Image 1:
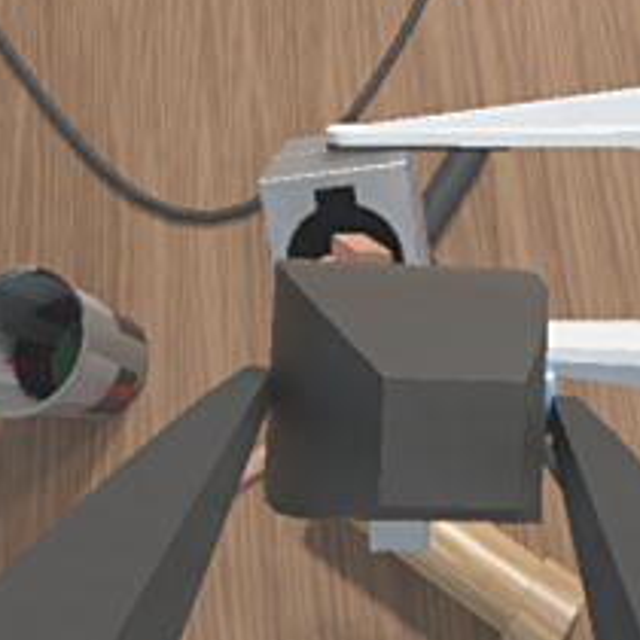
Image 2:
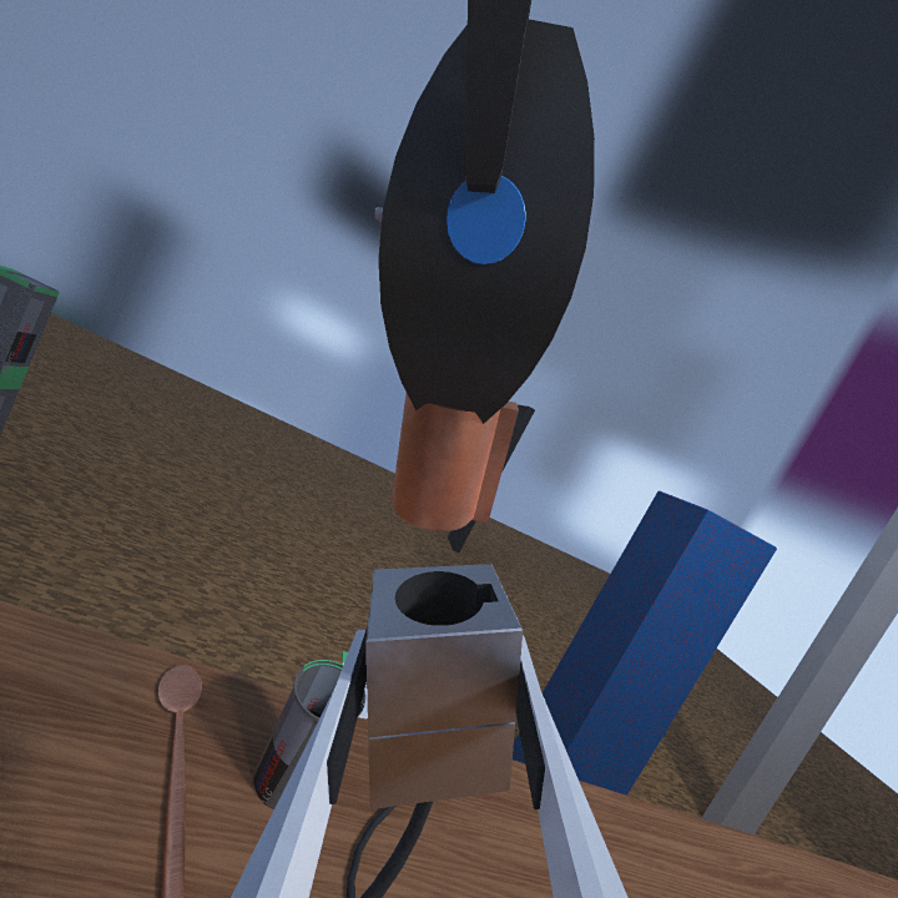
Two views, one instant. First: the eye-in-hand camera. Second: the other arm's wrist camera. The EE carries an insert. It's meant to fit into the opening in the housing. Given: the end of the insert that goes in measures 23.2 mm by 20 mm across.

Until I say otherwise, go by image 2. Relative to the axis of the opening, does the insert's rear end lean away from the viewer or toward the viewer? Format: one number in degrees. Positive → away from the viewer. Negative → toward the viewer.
-12

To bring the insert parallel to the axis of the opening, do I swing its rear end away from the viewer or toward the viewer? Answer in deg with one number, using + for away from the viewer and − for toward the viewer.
12

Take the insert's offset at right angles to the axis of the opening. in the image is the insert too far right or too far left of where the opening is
too far left

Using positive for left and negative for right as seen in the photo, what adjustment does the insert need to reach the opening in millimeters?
-2 mm

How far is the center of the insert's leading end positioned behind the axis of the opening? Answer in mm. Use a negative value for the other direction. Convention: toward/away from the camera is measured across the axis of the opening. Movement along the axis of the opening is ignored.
-2

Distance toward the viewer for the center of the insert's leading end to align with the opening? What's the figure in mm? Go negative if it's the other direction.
-2

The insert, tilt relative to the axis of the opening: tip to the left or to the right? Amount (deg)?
8 degrees left

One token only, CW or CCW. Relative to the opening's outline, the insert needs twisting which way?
CCW

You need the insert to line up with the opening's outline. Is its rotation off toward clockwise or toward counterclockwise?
It's off toward clockwise.
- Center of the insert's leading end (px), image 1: (343, 312)
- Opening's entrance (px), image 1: (344, 261)
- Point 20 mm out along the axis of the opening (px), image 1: (336, 292)
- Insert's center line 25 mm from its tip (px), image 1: (366, 339)
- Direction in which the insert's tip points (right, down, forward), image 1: [-0.10, 0.08, 0.99]
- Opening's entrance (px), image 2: (439, 595)
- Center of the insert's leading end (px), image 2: (433, 506)
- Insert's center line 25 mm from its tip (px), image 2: (452, 407)
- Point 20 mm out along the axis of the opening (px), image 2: (441, 523)
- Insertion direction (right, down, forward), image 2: [-0.03, 0.97, 0.23]
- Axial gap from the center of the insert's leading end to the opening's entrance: 25 mm
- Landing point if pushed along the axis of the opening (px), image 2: (431, 599)
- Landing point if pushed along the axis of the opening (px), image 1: (353, 271)

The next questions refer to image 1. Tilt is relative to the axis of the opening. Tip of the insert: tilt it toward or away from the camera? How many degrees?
Toward, 11°

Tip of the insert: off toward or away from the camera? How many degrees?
Away, 11°
